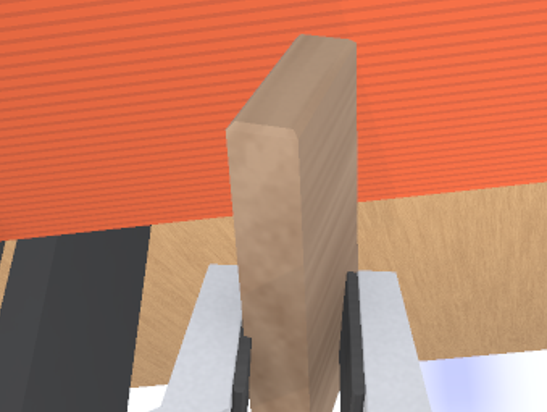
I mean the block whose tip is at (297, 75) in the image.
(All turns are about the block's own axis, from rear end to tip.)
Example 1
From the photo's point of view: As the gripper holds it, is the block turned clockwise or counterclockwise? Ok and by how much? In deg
Clockwise, 16.9°
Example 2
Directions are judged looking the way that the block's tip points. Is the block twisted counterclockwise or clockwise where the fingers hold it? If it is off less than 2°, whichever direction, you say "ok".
Counterclockwise
